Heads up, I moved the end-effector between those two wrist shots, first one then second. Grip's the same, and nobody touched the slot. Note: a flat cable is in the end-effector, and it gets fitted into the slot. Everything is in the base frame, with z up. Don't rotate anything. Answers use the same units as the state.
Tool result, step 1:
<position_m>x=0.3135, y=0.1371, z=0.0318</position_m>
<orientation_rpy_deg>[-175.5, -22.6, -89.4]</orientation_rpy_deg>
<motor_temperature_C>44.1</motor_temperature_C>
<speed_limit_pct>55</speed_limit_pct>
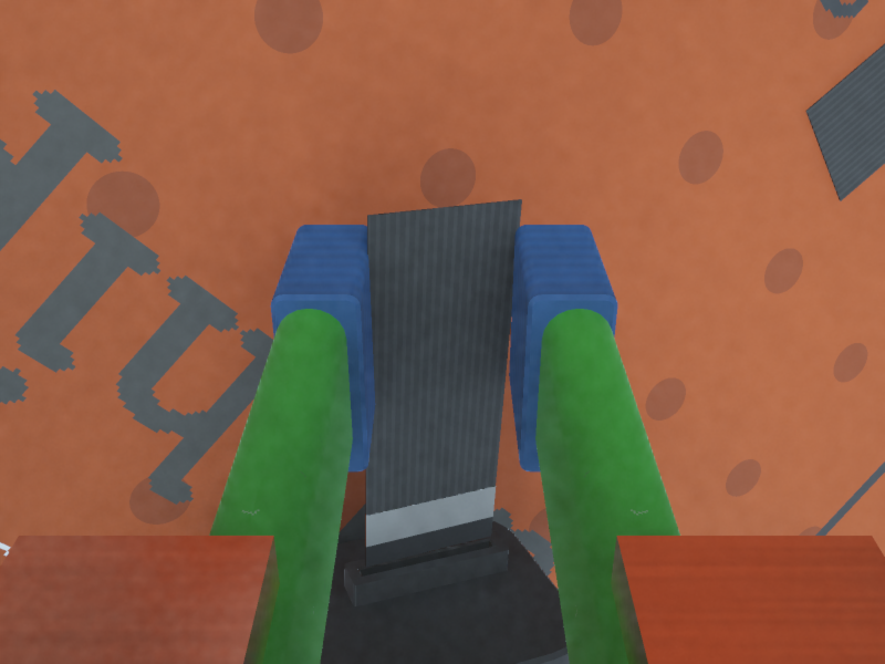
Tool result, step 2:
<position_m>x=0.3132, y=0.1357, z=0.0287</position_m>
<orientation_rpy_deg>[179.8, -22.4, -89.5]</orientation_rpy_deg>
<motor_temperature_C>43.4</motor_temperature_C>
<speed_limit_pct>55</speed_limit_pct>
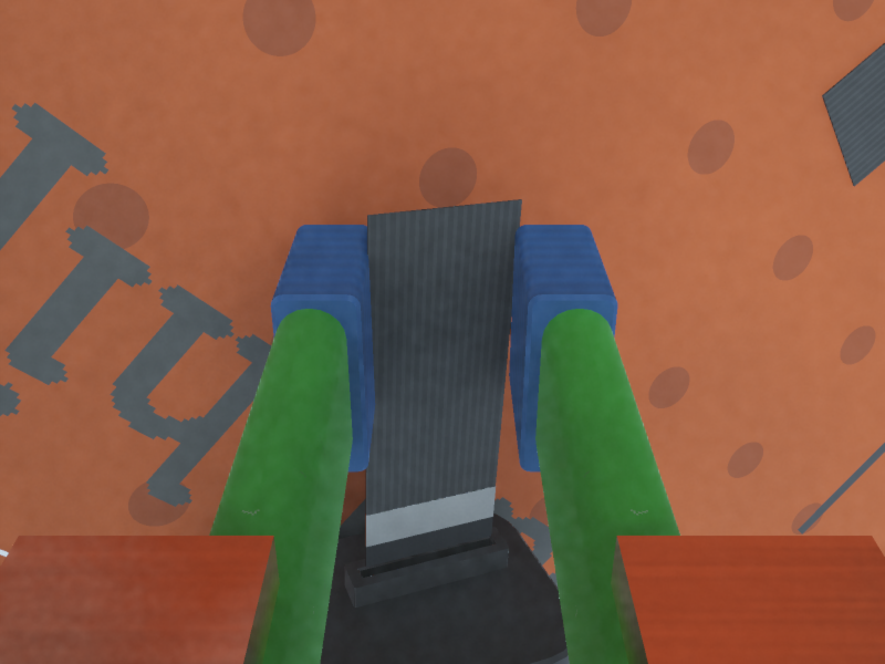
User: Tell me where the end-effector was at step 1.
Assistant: x=0.3135, y=0.1371, z=0.0318
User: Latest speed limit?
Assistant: 55%
